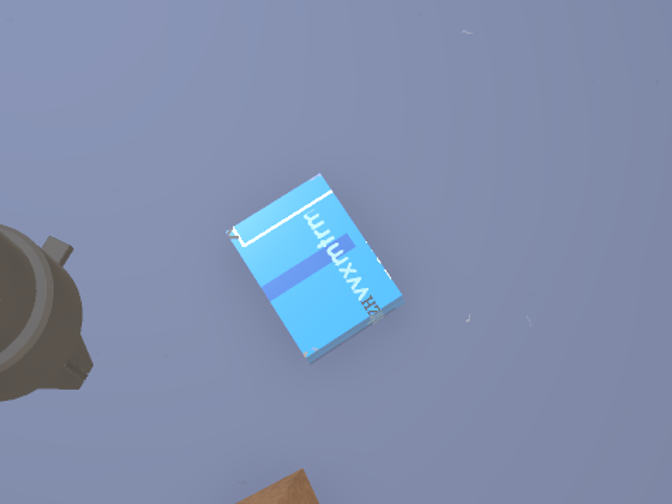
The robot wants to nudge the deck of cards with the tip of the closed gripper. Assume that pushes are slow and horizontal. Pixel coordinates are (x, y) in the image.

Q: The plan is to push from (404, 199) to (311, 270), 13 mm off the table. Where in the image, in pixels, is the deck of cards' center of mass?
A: (315, 267)

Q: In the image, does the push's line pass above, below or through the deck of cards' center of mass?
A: Through it

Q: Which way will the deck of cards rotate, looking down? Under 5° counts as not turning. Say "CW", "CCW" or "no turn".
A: no turn
